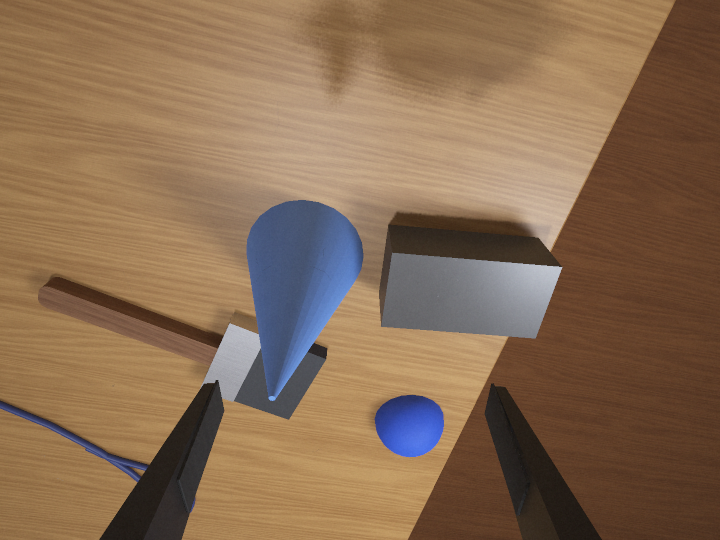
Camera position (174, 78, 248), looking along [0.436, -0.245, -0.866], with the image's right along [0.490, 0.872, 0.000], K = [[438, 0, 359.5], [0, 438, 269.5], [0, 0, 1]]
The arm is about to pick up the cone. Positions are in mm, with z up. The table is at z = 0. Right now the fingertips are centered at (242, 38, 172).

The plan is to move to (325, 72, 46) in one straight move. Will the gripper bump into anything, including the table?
No.

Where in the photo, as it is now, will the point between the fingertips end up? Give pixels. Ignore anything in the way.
(482, 297)

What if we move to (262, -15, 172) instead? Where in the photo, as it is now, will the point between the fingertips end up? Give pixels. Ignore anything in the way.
(226, 504)

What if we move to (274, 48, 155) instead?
(436, 410)

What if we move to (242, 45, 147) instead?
(374, 323)

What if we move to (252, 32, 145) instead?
(352, 356)
